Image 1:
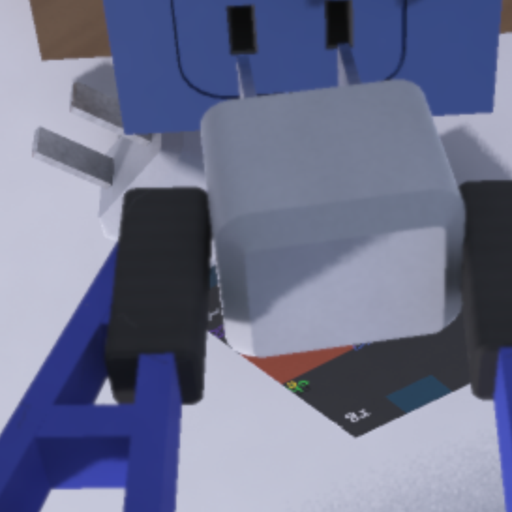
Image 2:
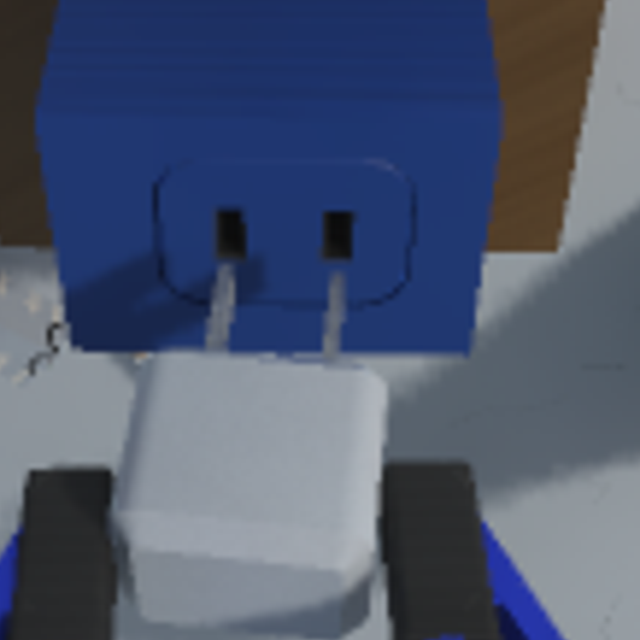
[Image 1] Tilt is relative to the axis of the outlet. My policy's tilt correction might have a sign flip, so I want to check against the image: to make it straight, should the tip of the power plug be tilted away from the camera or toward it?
The tip should be tilted toward the camera.
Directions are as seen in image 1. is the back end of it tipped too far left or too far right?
right
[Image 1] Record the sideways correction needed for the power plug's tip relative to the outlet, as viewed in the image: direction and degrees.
Right, 6°
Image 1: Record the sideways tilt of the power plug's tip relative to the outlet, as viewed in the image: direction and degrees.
Left, 6°
